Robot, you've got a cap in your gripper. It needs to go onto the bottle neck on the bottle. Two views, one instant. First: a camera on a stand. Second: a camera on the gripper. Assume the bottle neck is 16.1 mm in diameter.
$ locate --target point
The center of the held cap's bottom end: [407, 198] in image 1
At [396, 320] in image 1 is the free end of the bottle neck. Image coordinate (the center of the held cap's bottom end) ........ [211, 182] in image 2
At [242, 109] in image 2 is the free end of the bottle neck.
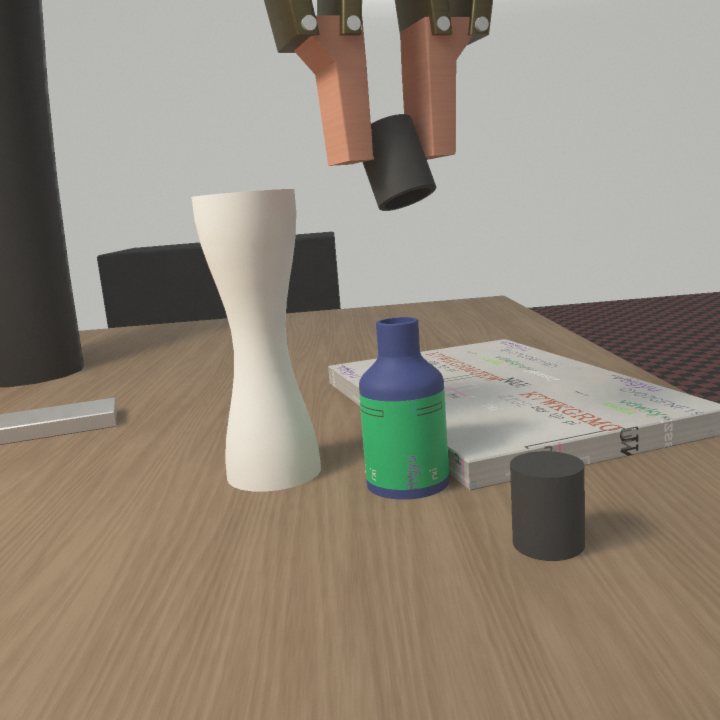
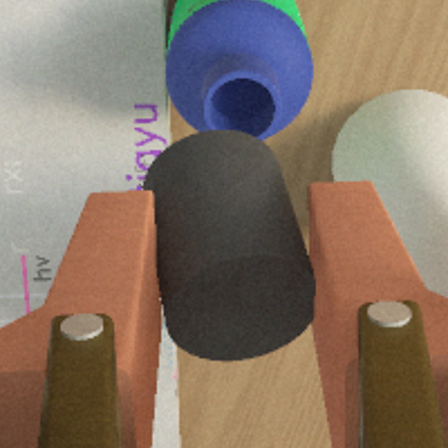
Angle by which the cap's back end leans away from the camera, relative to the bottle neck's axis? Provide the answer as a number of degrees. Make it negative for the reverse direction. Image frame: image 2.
19
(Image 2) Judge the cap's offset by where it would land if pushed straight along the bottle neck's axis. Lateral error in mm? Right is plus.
-6 mm
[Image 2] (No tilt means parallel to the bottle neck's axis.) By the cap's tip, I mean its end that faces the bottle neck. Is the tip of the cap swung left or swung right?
It's swung left.
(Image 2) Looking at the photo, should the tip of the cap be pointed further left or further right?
It should be pointed further right.
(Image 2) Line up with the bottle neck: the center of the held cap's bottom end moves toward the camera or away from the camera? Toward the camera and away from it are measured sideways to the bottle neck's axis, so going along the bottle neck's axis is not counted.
away
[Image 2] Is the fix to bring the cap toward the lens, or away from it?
Away from the lens, 4 mm.
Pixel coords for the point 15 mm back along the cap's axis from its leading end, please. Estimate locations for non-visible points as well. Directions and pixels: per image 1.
[394, 160]
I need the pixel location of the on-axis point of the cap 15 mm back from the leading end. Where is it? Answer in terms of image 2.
[228, 249]
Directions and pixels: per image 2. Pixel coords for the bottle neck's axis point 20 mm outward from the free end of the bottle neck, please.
[244, 146]
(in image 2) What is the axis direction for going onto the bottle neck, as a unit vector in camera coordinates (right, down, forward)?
[-0.01, -0.37, 0.93]
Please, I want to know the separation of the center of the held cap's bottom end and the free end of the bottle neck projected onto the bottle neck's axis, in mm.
44 mm
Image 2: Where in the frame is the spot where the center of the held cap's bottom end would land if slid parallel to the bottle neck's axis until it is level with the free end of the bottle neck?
[211, 92]
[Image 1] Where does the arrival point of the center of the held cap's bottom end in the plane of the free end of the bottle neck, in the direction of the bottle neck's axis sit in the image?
[415, 319]
